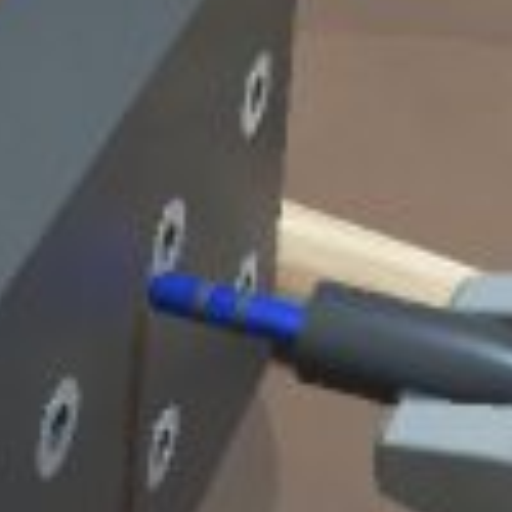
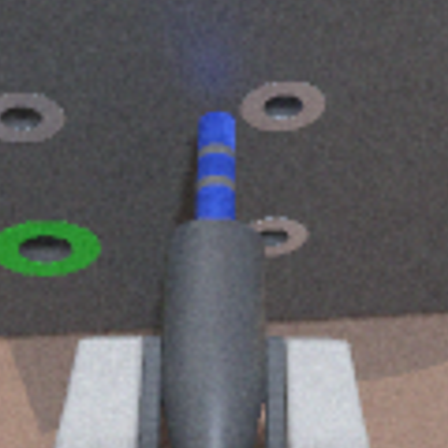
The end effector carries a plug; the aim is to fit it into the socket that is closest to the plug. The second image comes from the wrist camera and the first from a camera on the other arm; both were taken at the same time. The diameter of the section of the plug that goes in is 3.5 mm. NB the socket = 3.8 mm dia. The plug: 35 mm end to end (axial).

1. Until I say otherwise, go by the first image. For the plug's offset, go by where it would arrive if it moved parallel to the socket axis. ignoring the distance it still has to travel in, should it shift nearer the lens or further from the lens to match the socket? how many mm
further from the lens, 5 mm
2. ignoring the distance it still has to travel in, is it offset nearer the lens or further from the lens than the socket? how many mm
nearer the lens, 5 mm
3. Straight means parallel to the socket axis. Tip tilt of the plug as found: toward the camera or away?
As found, the tip is tilted 5° away from the camera.
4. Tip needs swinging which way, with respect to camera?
Toward the camera.
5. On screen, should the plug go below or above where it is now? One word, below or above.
above
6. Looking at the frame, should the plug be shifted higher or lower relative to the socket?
Higher
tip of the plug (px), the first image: [155, 289]
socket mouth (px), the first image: [167, 243]
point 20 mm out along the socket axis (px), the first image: [394, 299]
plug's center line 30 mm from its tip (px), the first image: [505, 380]
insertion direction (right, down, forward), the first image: [-0.94, -0.23, 0.24]
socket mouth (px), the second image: [283, 106]
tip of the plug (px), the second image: [217, 119]
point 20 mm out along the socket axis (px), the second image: [304, 296]
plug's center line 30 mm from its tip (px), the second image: [213, 415]
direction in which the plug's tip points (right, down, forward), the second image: [-0.01, -0.79, 0.61]
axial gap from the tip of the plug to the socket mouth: 1 mm
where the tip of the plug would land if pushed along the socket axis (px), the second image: [216, 108]
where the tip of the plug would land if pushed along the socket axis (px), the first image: [141, 285]
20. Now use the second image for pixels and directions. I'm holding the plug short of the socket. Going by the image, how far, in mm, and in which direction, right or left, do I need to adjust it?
6 mm, right
